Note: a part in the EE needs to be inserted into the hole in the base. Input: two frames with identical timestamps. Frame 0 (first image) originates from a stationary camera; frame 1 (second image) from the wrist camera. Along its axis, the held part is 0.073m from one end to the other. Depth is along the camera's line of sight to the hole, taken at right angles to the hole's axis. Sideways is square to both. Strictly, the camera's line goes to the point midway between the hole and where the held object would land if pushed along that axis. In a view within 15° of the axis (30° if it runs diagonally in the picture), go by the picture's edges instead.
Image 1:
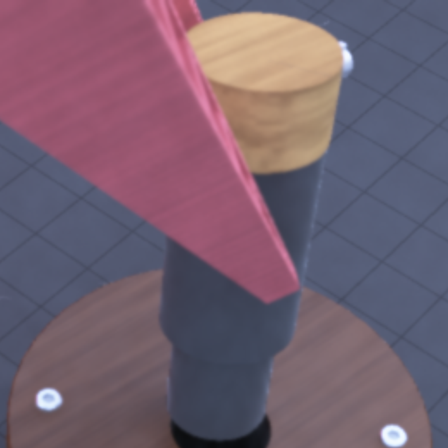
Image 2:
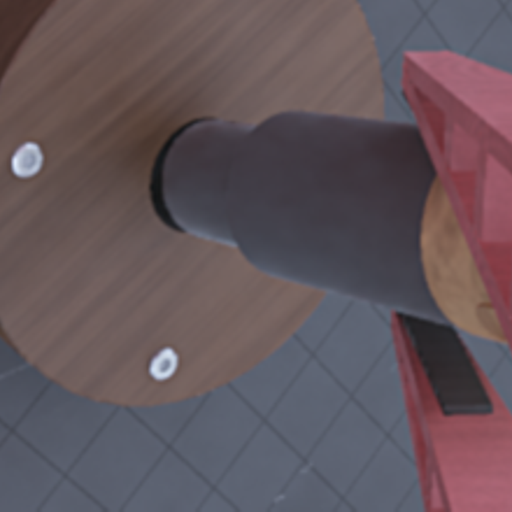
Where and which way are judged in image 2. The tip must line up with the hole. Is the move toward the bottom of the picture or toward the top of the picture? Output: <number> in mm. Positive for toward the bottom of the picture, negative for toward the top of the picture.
0.3

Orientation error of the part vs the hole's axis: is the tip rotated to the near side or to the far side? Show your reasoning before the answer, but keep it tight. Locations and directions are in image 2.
Tip at (208, 177)
50 mm back along its center line: (439, 222)
If it were straight, that would be at (437, 296)
The difference has a component of 24.1 px to the near side
At about 5.26 px/mm, that's 24.1 / 5.26 = 4.6 mm
Its rear end leans asin(4.6 / 50) = 5° that way, so its tip points to the far side
So: Far side

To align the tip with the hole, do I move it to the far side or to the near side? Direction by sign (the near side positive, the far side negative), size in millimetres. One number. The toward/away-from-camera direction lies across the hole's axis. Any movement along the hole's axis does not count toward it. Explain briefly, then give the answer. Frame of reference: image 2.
Image 2: tip at (208, 177), hole at (199, 175)
Image 1: tip at (215, 408), hole at (220, 427)
Let g be the gap along the axis, d the offset away from image 2's camera, and s the offset downward in image 2
s ≈ -0.3 mm
In image 2 it looks 1.5 mm out along the axis: 0.65 g + 0.76 d = 1.5
In image 1 it looks -1.8 mm across the axis (right is positive): 0.98 d - 0.22 s = -1.8
Solving: g = 4.5 mm, d = -1.9 mm
So: -1.9

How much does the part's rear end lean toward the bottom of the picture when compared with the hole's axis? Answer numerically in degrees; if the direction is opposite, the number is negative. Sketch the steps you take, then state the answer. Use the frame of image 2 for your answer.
Tip at (208, 177)
50 mm back along its center line: (439, 222)
If it were straight, that would be at (437, 296)
The difference has a component of 66.6 px toward the top of the picture
At about 7.84 px/mm, that's 66.6 / 7.84 = 8.5 mm
Its rear end leans asin(8.5 / 50) = 10° that way, so its tip points toward the bottom of the picture
So: -10
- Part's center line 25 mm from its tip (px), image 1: (229, 302)
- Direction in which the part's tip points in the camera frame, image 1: [0.00, 0.73, 0.69]
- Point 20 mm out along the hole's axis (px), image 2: (276, 215)
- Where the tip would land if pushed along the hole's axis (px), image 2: (192, 169)
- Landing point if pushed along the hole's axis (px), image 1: (212, 422)
